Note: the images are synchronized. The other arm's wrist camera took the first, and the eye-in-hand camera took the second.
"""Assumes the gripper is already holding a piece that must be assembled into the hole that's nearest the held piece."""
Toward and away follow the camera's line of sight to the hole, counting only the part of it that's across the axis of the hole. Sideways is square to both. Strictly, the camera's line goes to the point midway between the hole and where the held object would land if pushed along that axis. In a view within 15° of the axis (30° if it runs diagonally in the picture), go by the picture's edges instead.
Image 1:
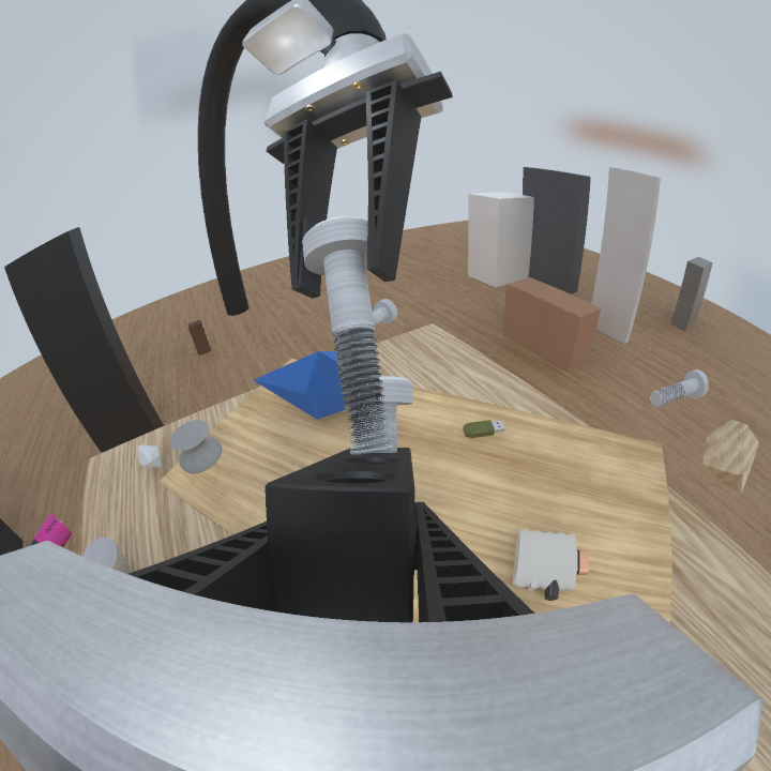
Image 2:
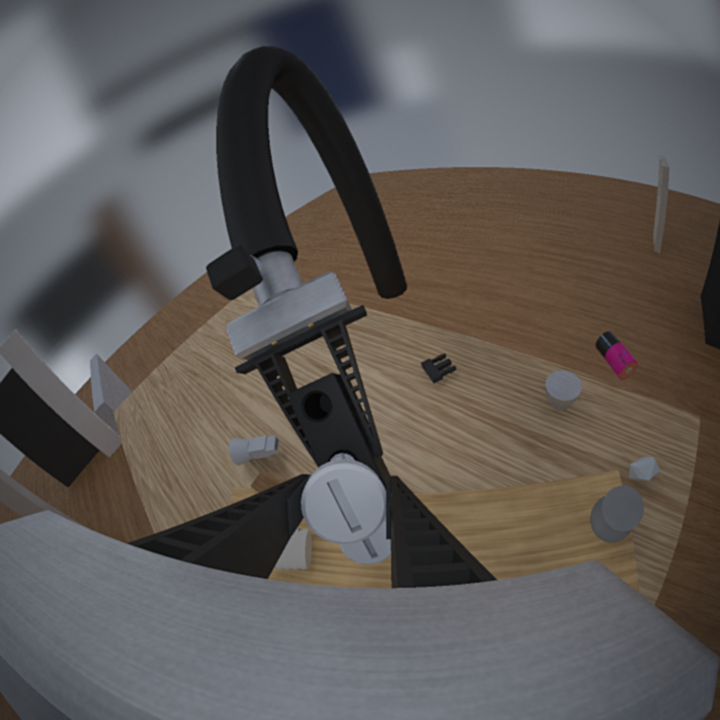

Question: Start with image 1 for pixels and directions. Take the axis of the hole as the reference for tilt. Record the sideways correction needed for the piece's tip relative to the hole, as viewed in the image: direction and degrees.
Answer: Left, 8.8°
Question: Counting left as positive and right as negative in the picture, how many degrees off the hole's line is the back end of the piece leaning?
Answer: 8.8°
